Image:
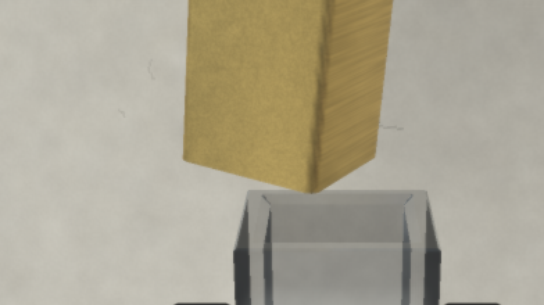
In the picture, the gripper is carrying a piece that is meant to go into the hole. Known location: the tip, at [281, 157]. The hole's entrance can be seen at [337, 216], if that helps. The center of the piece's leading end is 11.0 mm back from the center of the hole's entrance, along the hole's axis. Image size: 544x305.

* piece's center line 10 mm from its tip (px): [287, 84]
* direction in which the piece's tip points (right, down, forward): [-0.09, 0.88, 0.47]
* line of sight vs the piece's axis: 71.1 degrees
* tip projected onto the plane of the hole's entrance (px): [283, 235]
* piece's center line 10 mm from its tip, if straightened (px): [280, 83]
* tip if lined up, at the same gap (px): [337, 142]
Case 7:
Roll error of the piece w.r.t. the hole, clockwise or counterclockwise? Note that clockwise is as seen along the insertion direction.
clockwise
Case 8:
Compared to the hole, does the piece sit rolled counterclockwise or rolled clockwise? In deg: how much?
25.7 degrees clockwise
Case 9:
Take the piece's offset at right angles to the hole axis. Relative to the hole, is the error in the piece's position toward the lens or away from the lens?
Toward the lens
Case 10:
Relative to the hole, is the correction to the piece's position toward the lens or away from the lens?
Away from the lens
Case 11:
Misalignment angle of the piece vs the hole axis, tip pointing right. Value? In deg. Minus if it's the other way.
-5.3
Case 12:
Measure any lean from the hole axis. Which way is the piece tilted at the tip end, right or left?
Left
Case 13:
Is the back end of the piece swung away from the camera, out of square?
No
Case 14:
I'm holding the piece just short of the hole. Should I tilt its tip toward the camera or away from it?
Toward the camera.
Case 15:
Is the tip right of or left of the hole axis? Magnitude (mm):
7.7 mm left
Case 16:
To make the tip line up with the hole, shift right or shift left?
right
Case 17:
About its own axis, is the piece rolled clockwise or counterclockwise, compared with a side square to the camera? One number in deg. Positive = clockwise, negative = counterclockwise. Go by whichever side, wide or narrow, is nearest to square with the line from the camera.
26.8
